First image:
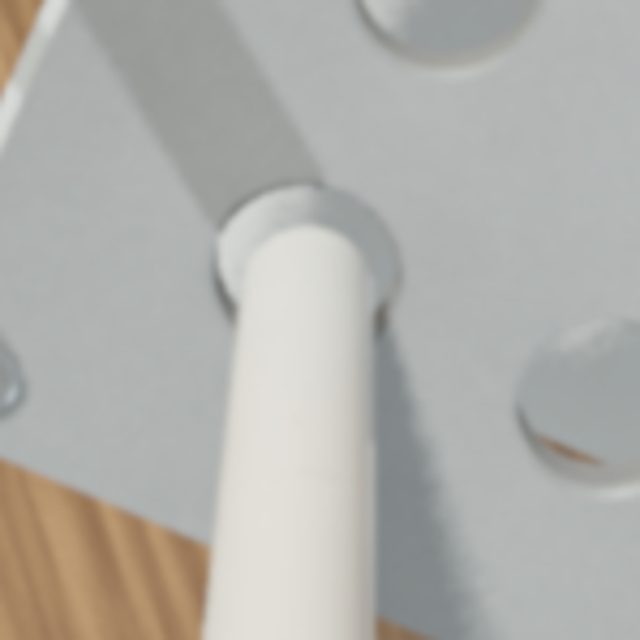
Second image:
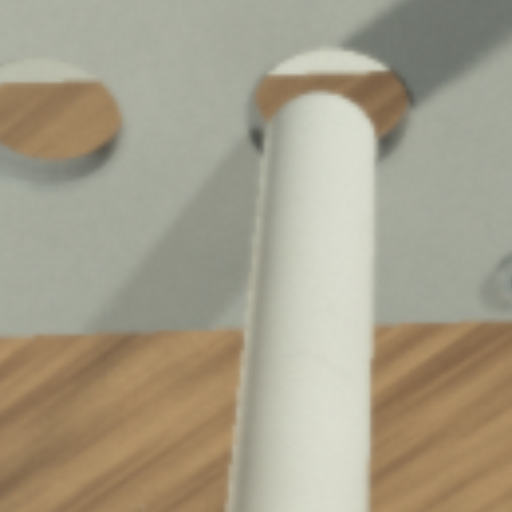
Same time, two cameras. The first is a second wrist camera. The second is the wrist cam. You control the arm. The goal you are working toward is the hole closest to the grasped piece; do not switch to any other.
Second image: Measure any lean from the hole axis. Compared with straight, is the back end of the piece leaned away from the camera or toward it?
Toward the camera
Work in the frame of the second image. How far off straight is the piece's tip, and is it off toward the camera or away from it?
3°, away from the camera
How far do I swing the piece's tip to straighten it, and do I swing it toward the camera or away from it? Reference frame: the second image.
3°, toward the camera
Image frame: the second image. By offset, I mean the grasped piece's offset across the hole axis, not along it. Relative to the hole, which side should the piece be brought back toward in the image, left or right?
Right
